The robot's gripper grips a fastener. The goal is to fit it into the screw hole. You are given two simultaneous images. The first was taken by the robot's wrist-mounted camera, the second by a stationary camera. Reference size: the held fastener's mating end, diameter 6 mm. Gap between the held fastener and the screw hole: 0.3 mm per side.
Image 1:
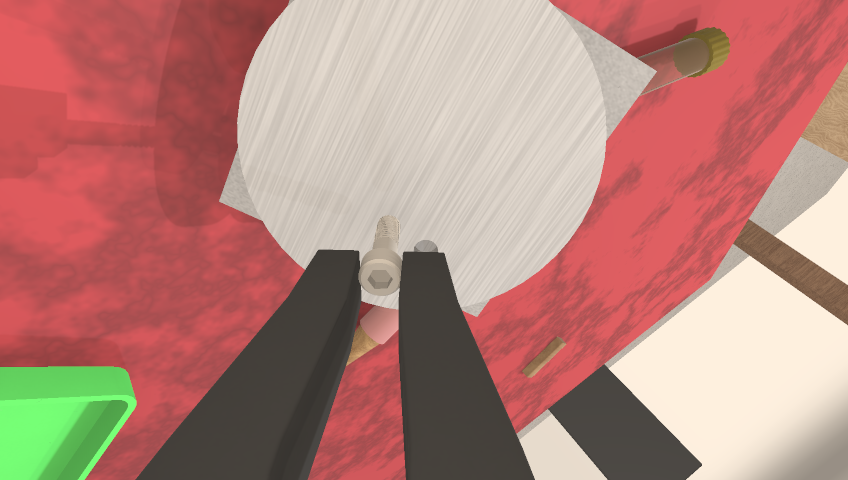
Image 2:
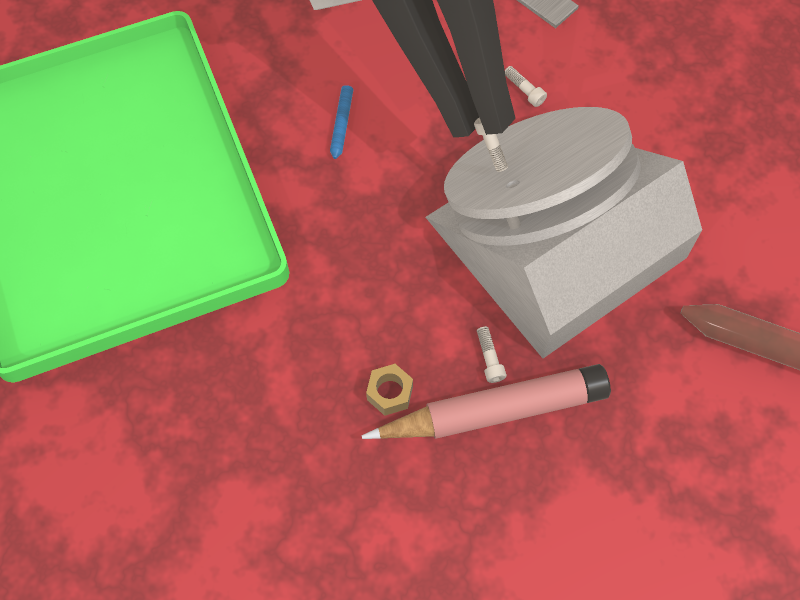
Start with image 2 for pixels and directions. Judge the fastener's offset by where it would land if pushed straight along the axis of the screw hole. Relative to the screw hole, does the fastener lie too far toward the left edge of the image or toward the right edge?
It lies too far toward the left edge.
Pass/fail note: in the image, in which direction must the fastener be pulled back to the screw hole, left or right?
Right
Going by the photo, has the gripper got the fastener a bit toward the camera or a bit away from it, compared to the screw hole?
A bit away from the camera, 13.0 mm.
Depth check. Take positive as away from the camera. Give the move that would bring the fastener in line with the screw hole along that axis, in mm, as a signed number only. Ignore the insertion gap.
-13.0
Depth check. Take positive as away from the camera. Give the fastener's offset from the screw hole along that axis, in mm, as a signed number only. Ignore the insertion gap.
+13.0
